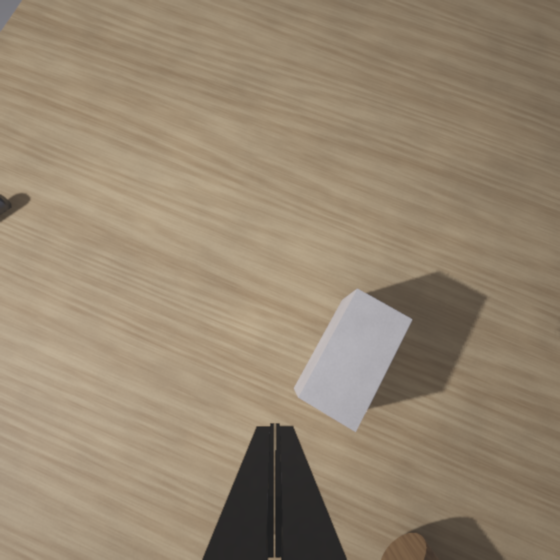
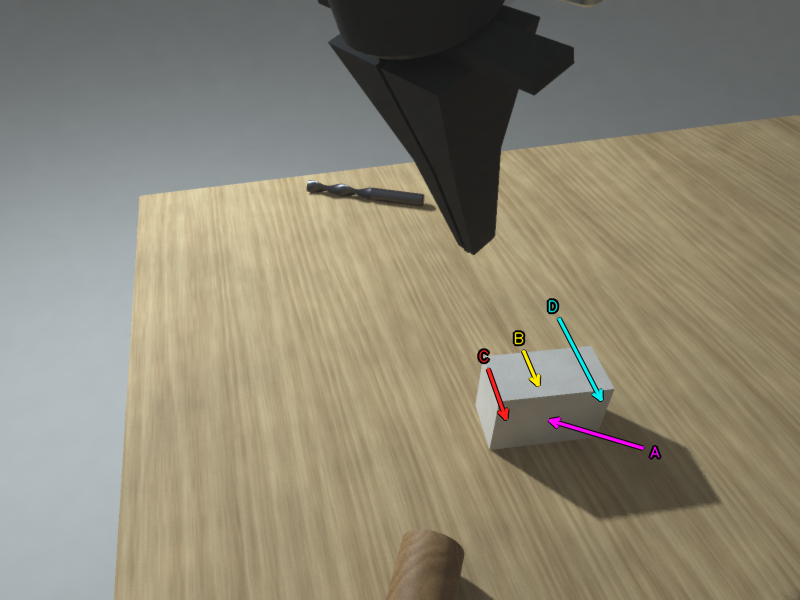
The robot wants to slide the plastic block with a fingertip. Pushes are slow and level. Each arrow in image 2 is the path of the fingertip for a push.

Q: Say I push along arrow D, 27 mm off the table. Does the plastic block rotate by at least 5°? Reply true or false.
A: true
